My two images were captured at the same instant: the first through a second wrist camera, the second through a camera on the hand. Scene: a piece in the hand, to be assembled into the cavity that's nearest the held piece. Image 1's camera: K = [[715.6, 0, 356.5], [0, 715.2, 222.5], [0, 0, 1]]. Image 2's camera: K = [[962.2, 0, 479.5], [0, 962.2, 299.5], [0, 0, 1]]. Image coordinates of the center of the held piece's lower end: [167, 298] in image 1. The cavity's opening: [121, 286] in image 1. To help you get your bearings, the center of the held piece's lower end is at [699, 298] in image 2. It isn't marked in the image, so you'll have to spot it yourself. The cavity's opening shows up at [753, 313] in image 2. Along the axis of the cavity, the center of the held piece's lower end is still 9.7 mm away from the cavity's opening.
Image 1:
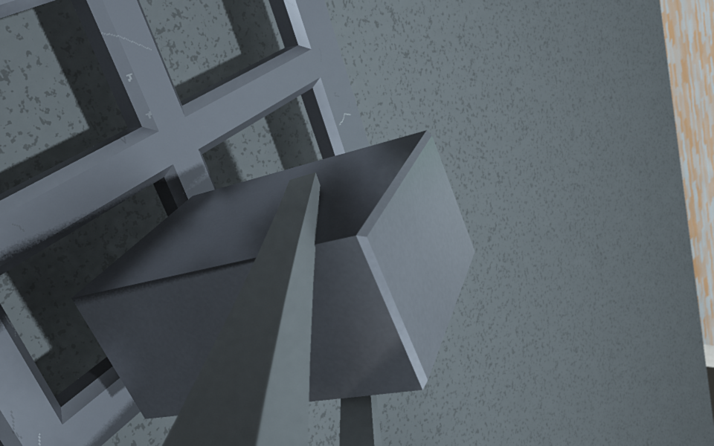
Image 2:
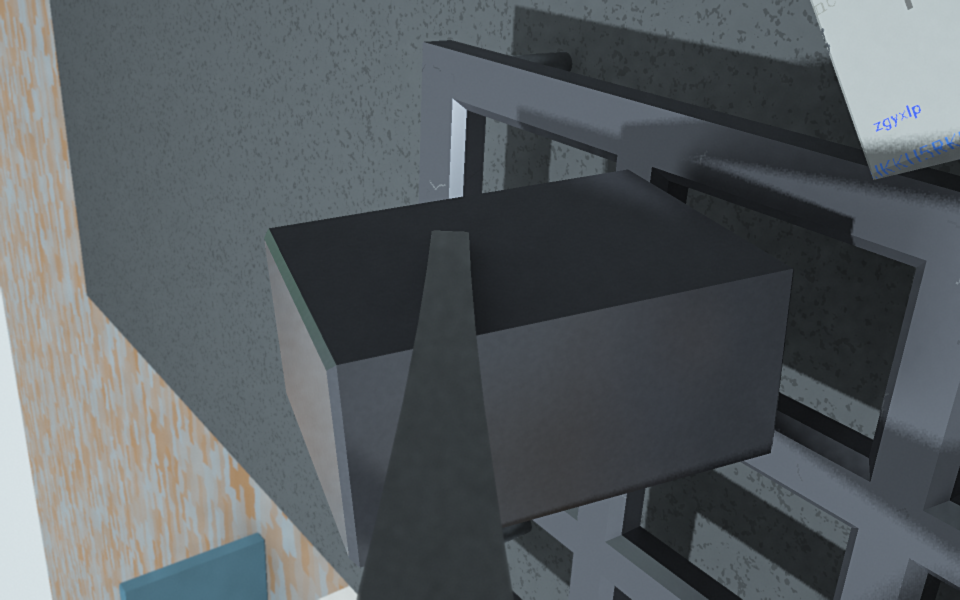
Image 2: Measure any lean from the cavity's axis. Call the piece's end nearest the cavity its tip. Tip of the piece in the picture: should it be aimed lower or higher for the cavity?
higher

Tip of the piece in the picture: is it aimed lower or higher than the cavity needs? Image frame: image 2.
lower

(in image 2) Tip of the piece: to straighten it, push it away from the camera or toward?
Away

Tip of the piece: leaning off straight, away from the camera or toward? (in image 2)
Toward
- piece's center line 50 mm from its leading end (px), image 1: [398, 251]
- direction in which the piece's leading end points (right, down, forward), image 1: [-0.87, 0.20, 0.44]
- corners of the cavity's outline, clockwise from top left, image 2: [659, 182], [907, 270], [860, 462], [638, 344]
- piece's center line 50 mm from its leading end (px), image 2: [348, 374]
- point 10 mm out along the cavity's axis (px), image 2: [707, 328]
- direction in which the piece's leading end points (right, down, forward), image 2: [0.93, -0.19, 0.30]
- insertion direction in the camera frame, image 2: [0.80, -0.21, 0.57]
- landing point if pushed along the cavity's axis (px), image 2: [744, 284]
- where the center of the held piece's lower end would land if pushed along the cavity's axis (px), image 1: [137, 294]
